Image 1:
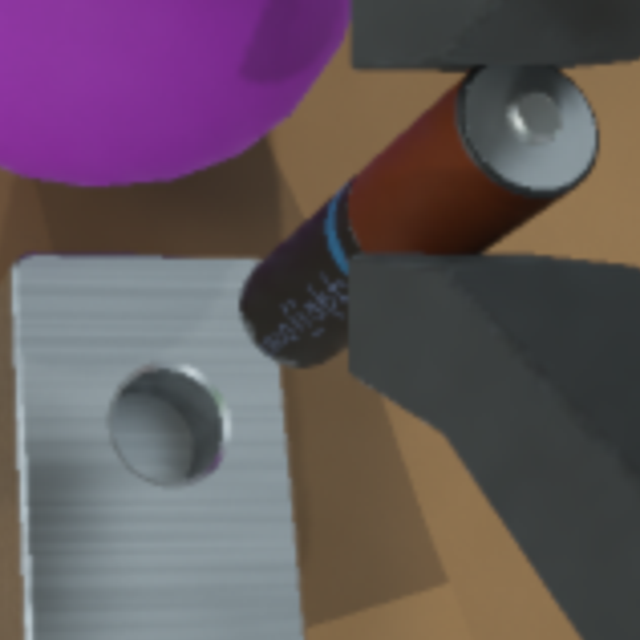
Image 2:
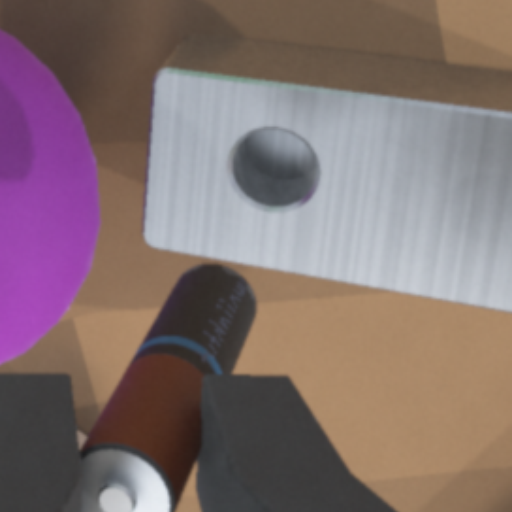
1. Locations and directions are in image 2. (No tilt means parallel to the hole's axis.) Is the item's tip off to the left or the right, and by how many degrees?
The right, 1.8°
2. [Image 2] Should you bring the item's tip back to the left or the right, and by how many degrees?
The left, 1.8°
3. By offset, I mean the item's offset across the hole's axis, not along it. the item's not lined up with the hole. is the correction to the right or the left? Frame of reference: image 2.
to the right
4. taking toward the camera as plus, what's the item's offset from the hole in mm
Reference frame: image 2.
-1.1 mm
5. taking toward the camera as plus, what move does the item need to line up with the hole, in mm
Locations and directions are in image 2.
+1.1 mm
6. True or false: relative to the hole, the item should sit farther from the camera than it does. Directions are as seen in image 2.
False
